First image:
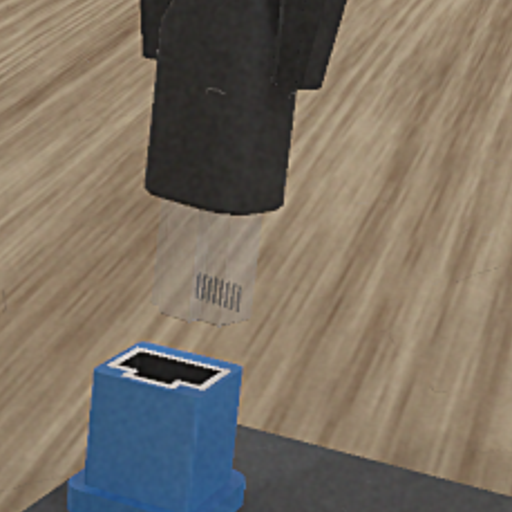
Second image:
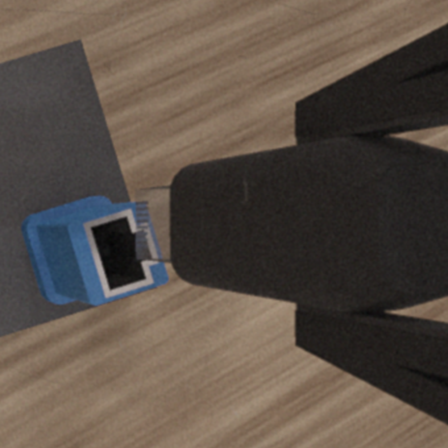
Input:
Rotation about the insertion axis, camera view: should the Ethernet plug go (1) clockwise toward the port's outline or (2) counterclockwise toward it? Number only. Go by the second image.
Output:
2
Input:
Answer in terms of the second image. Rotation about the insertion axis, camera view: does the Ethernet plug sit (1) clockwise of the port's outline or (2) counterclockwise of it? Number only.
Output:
1
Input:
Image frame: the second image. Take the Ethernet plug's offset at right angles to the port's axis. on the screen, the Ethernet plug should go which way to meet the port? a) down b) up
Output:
a
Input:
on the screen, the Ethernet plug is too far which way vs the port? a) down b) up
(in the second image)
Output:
b
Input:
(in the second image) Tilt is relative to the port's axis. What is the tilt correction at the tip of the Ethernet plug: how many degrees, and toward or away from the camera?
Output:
2° toward the camera
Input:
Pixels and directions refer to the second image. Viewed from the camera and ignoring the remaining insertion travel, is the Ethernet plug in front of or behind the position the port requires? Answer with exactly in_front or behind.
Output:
behind
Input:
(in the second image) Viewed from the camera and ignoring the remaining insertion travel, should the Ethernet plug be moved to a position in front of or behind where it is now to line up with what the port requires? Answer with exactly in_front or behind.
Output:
in_front
